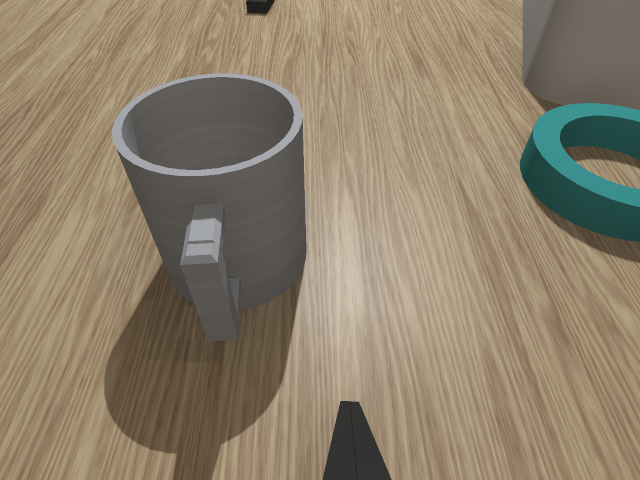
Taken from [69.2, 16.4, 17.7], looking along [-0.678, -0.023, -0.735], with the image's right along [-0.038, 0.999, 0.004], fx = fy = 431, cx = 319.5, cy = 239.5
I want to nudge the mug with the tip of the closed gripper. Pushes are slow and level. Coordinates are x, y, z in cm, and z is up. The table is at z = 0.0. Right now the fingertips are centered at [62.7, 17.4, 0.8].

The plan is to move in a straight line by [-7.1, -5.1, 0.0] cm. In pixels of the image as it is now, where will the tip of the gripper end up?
[245, 266]

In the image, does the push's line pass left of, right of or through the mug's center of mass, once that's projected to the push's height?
Through it

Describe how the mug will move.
It slides along with almost no turn.
